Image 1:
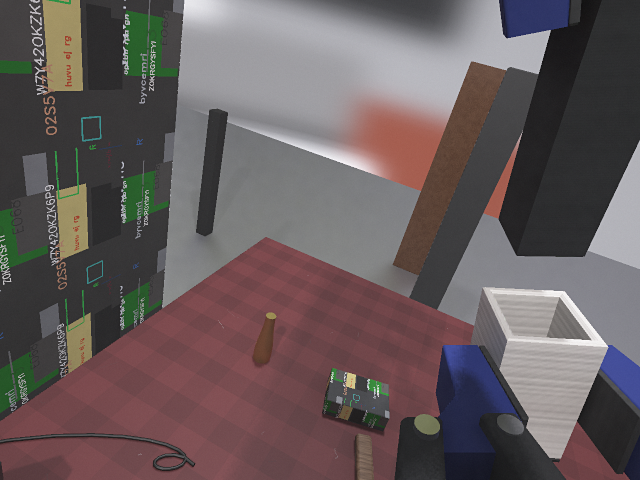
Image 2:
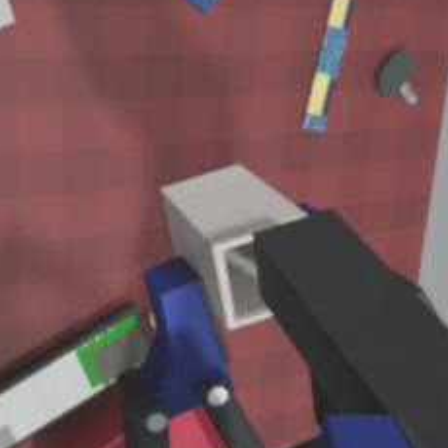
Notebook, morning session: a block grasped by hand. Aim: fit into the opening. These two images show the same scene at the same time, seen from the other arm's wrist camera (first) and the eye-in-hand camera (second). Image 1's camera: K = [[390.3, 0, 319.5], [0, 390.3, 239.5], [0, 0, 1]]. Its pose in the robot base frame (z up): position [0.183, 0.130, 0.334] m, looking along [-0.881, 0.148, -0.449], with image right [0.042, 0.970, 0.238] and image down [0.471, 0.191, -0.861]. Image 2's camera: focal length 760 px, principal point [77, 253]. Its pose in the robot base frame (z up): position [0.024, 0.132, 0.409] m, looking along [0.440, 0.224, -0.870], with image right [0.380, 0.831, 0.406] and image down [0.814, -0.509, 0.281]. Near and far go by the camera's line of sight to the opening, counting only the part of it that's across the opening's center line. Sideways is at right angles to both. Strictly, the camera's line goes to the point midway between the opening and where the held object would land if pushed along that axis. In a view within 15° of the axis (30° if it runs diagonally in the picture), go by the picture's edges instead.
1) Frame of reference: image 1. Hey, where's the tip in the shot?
[537, 239]
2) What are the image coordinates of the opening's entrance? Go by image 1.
[539, 312]
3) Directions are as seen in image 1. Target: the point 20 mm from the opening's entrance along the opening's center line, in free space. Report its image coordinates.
[562, 237]
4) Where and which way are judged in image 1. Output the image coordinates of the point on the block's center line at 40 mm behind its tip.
[600, 67]
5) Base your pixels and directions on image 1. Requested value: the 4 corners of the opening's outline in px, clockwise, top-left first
[493, 291], [560, 294], [593, 338], [514, 333]
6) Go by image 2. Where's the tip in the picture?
[292, 250]
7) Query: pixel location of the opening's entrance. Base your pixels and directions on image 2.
[267, 274]
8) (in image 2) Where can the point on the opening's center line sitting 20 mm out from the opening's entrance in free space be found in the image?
[312, 318]
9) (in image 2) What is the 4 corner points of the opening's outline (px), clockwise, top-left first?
[223, 251], [299, 227], [309, 295], [236, 319]
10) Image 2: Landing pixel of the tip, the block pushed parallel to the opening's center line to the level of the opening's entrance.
[262, 224]
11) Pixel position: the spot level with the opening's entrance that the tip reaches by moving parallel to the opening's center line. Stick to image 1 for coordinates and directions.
[524, 286]
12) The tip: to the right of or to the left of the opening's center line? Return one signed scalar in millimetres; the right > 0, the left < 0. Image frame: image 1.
-5
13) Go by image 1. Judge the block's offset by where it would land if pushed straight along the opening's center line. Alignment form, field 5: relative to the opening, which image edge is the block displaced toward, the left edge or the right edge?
Left edge
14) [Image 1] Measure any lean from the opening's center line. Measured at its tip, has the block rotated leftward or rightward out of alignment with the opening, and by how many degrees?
Leftward, 4°
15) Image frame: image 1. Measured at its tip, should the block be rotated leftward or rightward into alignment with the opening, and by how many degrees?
Rightward, 4°
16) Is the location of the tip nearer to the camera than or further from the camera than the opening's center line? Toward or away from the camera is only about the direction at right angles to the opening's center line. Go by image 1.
Further
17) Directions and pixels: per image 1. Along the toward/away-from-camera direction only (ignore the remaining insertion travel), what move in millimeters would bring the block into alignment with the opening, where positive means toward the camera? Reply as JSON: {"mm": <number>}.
{"mm": 10}
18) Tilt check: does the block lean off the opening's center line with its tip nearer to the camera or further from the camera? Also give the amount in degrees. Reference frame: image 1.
Further, 10°
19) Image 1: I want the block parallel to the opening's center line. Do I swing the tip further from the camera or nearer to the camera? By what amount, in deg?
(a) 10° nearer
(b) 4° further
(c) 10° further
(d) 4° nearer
a
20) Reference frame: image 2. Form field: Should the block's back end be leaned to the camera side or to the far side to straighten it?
The back end should be leaned 8° to the camera side.
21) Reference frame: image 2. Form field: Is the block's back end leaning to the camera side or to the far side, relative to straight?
The back end leans 8° to the far side.
